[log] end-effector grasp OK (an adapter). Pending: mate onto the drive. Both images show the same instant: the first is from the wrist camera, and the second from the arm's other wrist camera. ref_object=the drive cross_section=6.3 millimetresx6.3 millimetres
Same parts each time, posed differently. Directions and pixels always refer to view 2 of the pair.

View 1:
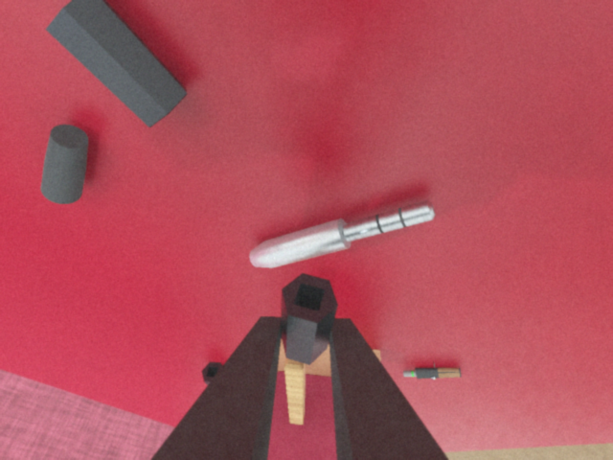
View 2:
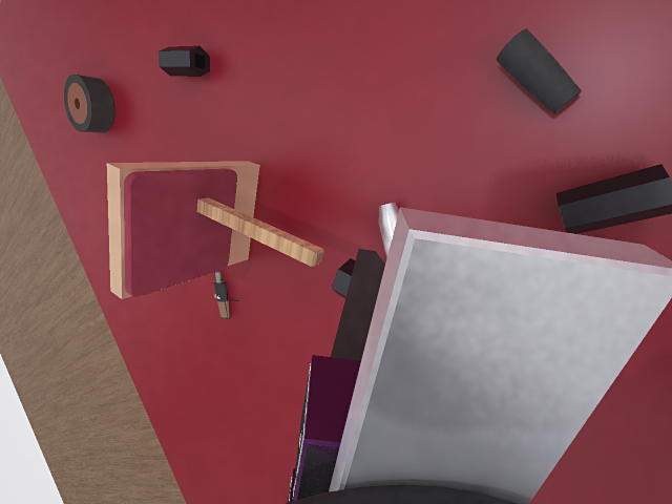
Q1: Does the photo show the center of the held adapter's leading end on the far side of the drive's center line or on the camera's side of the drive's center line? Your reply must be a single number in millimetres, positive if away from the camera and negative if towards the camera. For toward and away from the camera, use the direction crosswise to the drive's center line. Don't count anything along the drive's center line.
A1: +2.1
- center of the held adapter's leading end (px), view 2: [343, 276]
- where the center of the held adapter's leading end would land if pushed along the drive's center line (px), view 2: [319, 264]
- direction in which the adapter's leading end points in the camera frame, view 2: [-0.80, -0.41, 0.43]

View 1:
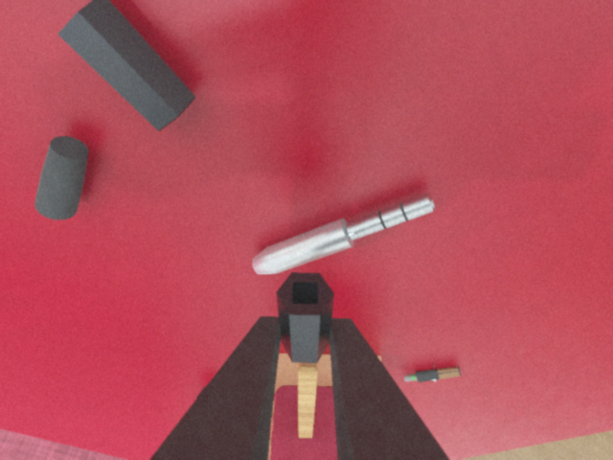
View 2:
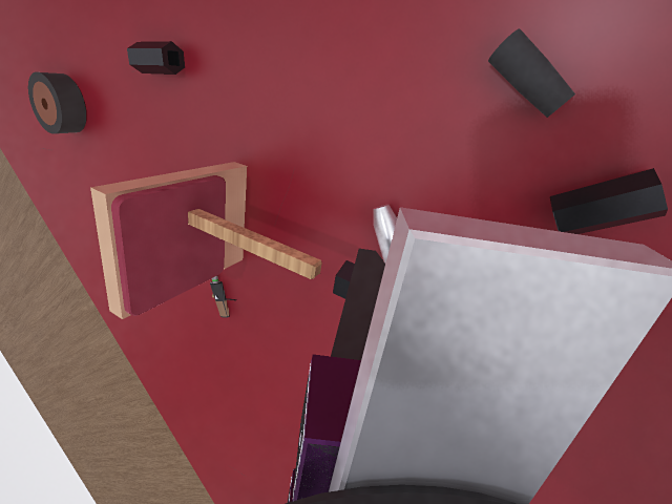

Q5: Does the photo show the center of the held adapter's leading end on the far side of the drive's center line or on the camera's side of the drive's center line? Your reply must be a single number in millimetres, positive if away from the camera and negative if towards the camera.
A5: 0.0
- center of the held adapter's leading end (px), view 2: [342, 277]
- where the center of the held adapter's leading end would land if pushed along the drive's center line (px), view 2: [319, 267]
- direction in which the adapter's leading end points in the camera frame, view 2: [-0.84, -0.35, 0.42]
